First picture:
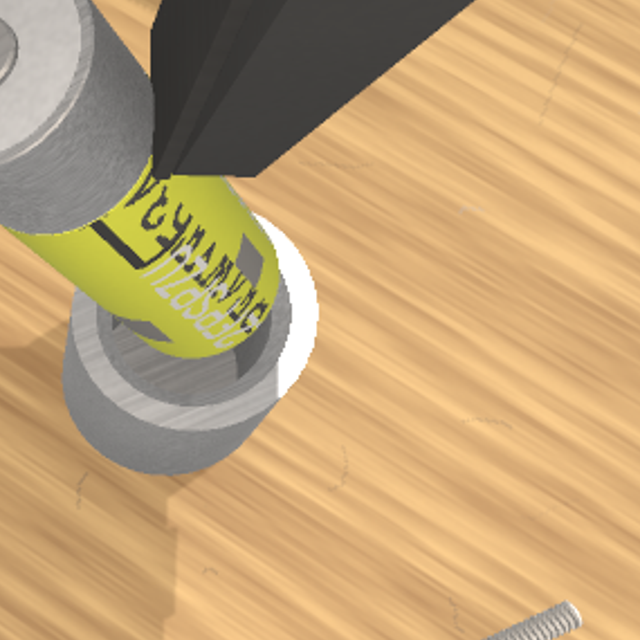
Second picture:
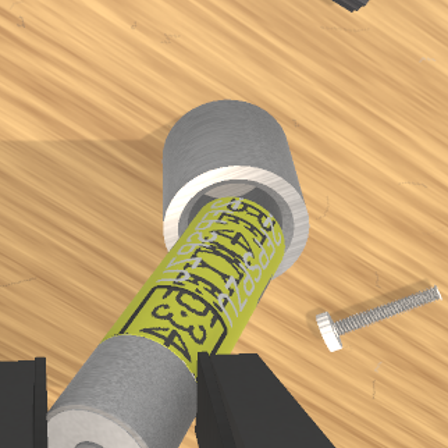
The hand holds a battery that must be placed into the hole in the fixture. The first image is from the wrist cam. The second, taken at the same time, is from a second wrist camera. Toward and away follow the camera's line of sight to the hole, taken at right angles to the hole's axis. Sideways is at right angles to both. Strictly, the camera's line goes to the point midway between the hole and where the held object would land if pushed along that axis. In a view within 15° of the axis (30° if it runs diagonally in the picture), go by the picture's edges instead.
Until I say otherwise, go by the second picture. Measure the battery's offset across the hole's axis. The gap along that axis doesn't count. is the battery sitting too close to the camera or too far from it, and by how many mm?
too close to the camera, 1.9 mm
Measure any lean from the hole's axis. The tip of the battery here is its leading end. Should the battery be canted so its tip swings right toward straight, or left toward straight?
Left
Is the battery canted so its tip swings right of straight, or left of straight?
Right
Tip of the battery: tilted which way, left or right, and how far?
21° to the right
